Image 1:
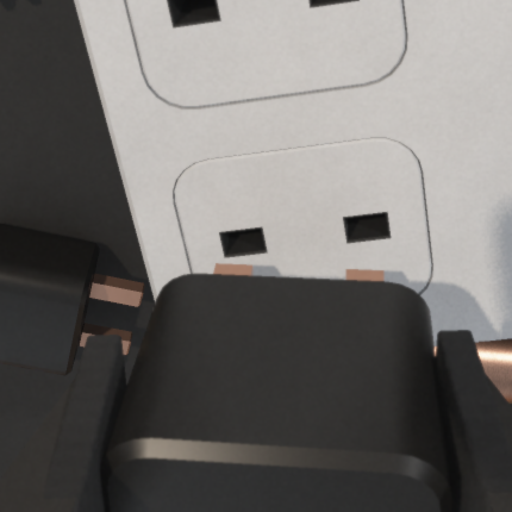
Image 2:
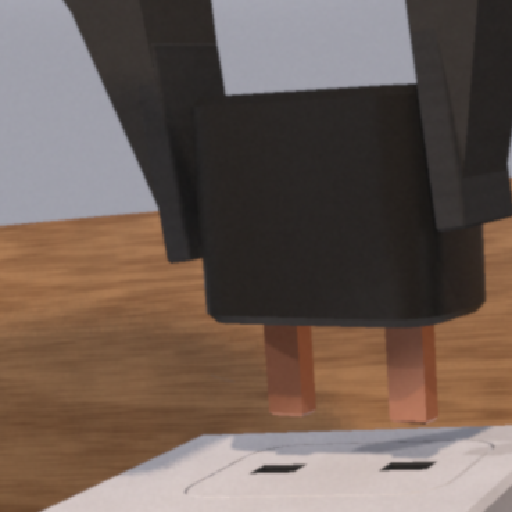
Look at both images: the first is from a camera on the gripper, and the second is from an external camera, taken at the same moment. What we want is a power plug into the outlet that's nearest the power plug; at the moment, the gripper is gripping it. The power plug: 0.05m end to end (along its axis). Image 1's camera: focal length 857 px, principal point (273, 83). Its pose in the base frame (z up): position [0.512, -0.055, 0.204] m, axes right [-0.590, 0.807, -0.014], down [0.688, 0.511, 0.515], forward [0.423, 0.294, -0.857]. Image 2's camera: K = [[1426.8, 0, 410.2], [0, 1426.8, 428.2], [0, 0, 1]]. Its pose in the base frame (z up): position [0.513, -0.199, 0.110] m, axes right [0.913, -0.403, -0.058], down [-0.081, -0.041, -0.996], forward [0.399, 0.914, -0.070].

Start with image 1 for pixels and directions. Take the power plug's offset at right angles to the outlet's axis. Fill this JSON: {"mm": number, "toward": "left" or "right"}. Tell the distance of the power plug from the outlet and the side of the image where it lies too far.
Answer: {"mm": 0.9, "toward": "left"}
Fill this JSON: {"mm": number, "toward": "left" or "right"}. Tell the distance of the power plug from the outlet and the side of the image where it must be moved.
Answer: {"mm": 0.9, "toward": "right"}
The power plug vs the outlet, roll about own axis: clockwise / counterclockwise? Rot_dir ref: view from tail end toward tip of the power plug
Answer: Clockwise
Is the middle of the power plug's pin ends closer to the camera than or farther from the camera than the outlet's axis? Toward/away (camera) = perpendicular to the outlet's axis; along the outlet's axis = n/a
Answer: Farther
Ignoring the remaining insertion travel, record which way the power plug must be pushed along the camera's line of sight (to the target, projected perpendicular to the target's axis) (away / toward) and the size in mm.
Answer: Toward, 3.2 mm
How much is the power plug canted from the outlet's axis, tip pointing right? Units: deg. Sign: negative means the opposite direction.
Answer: 3
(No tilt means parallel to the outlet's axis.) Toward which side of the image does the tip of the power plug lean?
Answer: Right
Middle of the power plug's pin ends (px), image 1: (299, 274)
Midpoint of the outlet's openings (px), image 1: (304, 235)
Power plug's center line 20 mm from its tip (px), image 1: (290, 357)
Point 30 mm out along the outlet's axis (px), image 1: (304, 351)
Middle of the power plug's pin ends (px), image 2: (352, 417)
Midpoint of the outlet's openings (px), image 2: (342, 467)
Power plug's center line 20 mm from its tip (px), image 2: (344, 289)
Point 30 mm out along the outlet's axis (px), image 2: (319, 275)
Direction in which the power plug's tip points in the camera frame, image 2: [0.05, 0.98, 0.21]
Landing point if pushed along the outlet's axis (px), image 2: (357, 462)
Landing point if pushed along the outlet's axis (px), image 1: (299, 250)
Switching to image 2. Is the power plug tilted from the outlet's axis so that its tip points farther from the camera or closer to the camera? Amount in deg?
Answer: 1° farther
